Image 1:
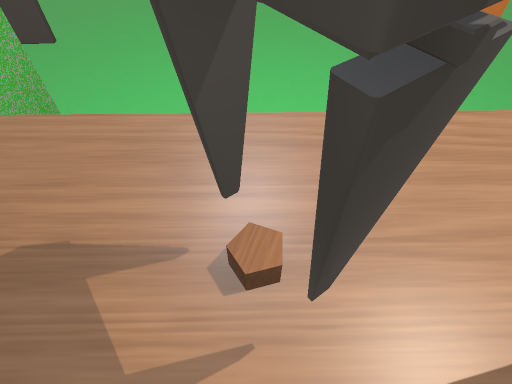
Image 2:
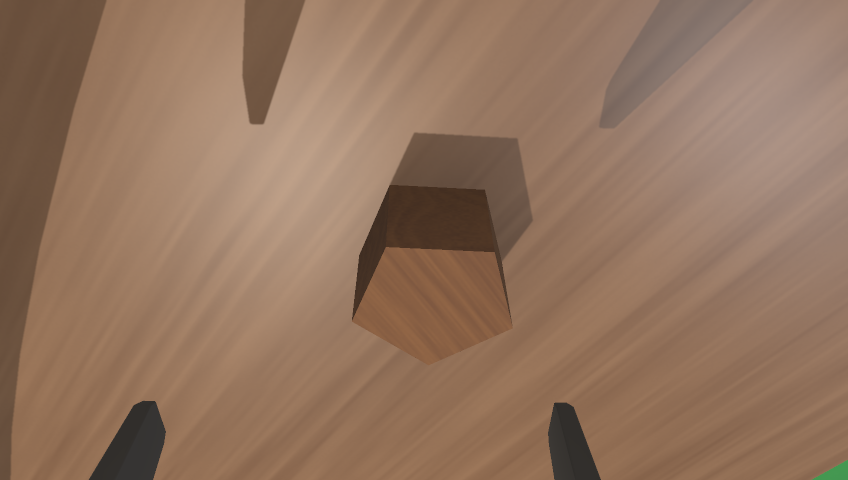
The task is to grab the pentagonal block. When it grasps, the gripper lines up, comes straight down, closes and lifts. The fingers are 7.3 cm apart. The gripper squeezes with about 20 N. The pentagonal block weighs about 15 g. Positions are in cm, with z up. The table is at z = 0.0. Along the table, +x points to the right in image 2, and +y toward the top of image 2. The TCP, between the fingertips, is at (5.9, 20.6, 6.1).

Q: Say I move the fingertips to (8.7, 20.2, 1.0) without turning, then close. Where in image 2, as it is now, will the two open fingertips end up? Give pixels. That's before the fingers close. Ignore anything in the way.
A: (337, 263) and (626, 265)

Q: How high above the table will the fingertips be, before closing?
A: 1.0 cm

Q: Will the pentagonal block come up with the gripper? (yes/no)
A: yes

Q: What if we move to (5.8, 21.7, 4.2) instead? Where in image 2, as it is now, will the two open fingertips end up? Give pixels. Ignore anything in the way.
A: (168, 302) and (533, 305)

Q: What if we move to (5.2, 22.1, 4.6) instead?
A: (127, 301) and (508, 304)
